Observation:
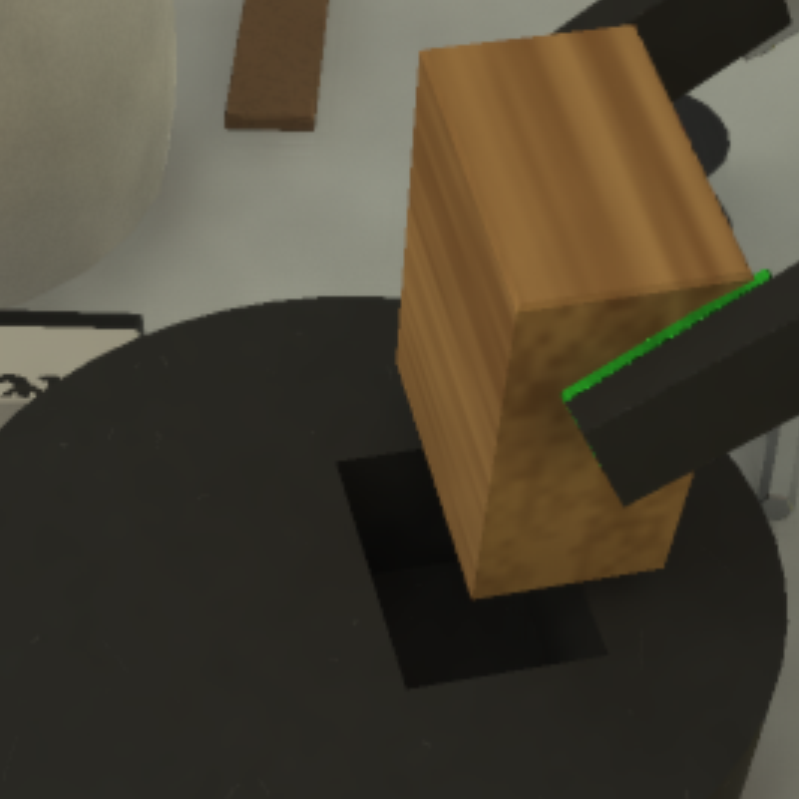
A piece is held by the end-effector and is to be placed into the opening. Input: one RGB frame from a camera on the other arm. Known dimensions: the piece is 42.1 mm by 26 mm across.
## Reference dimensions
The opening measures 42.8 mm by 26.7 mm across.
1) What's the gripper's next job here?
Tilt the piece's rear end 2.6° to the left and 6.4° away from the viewer, pivoting on its bottom. Shift the piece 7 mm to the left and 13 mm toward the viewer. Then guide it straight in.

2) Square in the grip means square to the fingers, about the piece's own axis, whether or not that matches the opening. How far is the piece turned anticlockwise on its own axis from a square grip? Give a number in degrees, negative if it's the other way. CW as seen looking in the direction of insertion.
-4.1
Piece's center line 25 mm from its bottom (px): (549,328)
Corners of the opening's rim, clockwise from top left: (335,461), (518,434), (609,655), (406,689)
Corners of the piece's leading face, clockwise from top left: (401,367), (569,343), (657,567), (474,597)
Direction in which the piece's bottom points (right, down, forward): [-0.03, 0.49, 0.87]
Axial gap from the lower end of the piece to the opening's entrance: 5 mm
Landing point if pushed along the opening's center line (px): (521,490)
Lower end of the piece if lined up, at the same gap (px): (467,527)
